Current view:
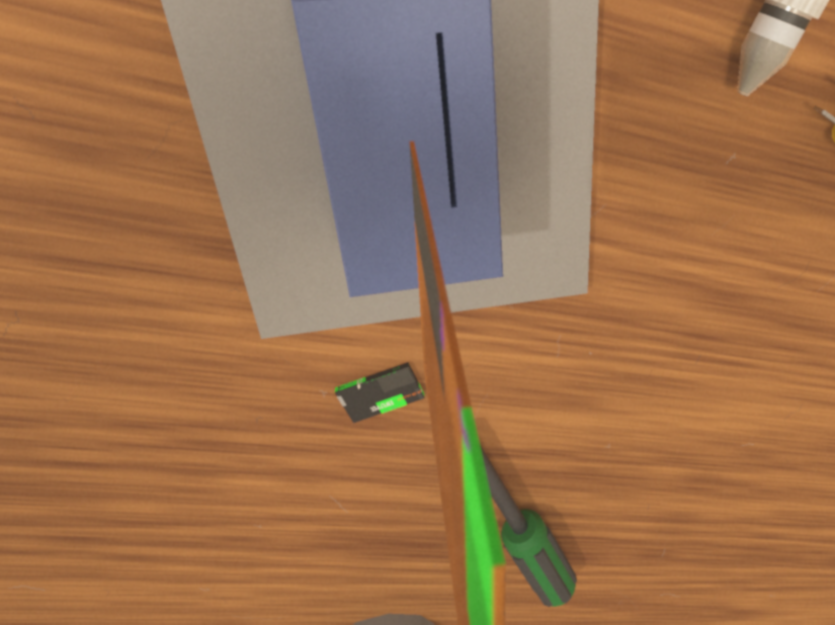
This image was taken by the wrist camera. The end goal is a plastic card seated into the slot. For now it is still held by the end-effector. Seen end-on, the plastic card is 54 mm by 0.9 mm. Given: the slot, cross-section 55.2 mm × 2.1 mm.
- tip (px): [419, 266]
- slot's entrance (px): [447, 126]
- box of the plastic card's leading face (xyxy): [409, 147, 427, 364]
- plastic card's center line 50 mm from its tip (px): [448, 451]
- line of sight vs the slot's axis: 21°
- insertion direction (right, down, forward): [-0.17, -0.49, 0.85]
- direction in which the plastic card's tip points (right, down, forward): [-0.18, -0.47, 0.87]
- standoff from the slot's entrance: 70.6 mm
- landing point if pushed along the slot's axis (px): [402, 140]

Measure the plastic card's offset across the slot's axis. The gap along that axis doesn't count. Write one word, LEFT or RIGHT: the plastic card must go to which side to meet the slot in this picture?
RIGHT

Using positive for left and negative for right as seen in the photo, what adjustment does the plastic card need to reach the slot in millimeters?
-13.9 mm

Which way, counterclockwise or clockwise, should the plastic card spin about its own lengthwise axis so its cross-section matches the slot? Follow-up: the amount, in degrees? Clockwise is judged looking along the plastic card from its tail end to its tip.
counterclockwise, 3°

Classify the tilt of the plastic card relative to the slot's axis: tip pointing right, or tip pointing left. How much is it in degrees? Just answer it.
left, 1°

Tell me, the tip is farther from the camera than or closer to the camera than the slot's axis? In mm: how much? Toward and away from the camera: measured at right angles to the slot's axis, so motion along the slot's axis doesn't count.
farther, 1.5 mm

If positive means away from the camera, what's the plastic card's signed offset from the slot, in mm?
+1.5 mm

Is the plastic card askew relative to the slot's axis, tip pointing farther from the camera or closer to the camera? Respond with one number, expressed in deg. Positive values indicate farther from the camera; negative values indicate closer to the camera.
2

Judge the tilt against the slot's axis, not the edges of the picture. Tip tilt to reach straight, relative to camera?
2° toward the camera.
